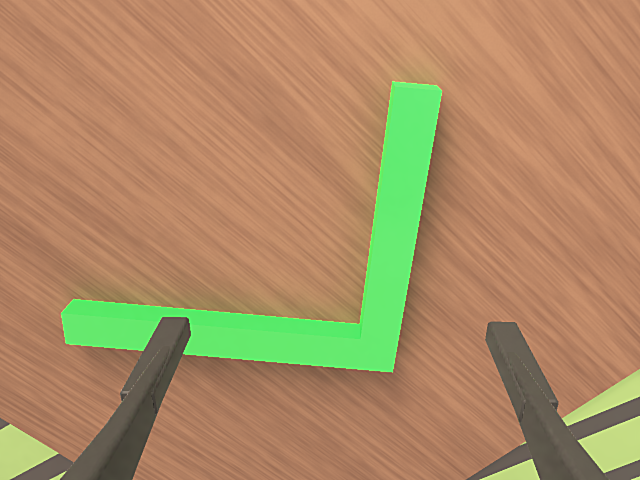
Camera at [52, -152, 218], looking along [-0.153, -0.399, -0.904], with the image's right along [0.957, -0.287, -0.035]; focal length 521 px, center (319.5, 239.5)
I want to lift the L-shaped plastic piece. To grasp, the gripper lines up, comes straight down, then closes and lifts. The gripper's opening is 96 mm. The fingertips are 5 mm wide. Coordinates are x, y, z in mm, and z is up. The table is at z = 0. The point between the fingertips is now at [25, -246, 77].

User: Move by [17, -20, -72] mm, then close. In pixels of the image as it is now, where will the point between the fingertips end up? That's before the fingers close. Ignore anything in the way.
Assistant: [385, 264]

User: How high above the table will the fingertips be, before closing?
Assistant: 5 mm

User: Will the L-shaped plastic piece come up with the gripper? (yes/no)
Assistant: yes
